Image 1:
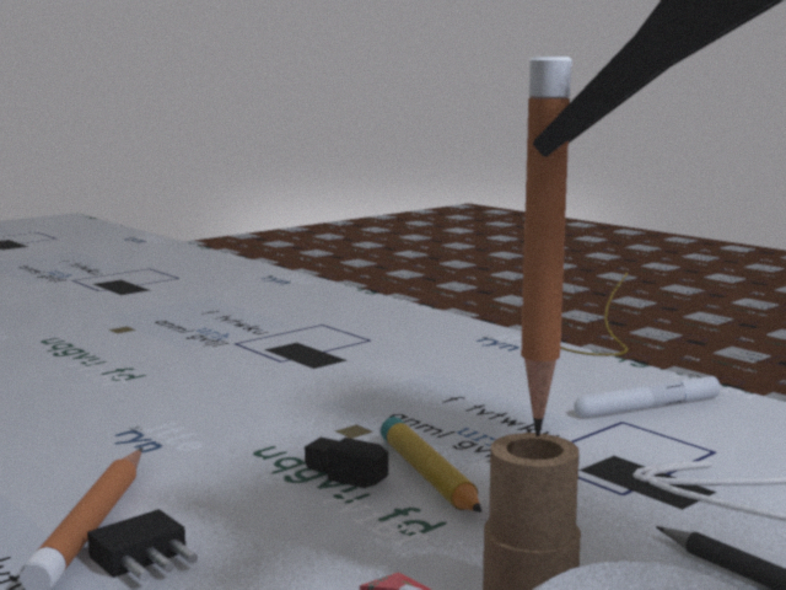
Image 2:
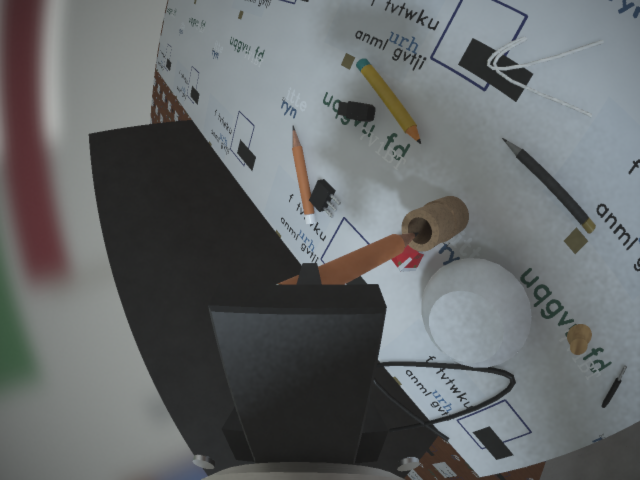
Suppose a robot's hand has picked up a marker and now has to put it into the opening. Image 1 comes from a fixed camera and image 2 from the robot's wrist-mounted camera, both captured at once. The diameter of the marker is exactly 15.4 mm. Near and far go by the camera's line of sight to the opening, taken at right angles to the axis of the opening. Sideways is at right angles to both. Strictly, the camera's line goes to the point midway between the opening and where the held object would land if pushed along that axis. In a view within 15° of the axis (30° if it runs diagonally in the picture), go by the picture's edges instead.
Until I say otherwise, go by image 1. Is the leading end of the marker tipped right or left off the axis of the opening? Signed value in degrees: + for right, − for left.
0
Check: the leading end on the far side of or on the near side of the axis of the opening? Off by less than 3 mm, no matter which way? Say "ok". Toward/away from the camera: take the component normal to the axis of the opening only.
ok
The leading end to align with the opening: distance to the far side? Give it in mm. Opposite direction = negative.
0
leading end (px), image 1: (537, 436)
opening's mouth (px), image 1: (534, 448)
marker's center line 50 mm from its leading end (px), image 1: (541, 316)
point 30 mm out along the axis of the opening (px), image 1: (536, 378)
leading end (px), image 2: (417, 233)
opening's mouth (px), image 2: (419, 230)
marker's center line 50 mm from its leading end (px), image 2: (383, 250)
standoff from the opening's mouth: 6 mm
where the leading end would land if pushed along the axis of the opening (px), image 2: (420, 231)
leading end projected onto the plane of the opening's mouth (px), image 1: (537, 449)
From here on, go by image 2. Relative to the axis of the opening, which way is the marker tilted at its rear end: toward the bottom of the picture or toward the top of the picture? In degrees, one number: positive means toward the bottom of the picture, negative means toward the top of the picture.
0
